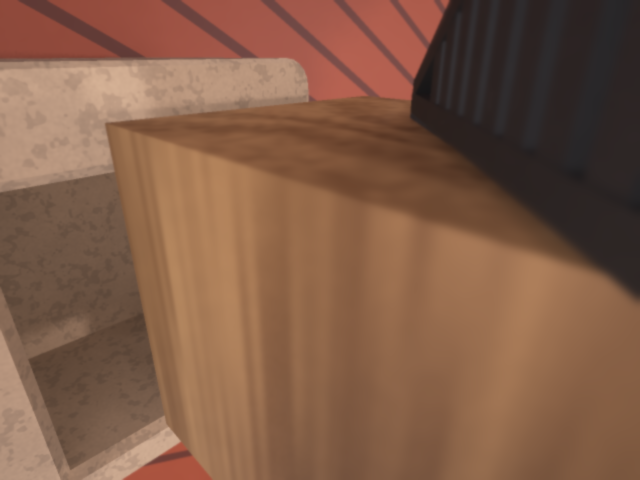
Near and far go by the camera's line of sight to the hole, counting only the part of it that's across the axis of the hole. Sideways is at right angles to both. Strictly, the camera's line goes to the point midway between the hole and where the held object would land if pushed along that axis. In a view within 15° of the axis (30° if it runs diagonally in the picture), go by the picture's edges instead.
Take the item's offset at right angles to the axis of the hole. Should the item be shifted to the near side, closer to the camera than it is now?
Yes
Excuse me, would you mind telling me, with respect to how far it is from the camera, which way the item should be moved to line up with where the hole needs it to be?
Nearer the camera
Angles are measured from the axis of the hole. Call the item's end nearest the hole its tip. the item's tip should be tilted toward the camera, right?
no
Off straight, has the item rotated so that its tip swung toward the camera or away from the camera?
Toward the camera
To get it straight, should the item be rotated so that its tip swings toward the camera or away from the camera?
Away from the camera
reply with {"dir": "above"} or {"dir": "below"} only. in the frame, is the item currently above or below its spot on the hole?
{"dir": "above"}
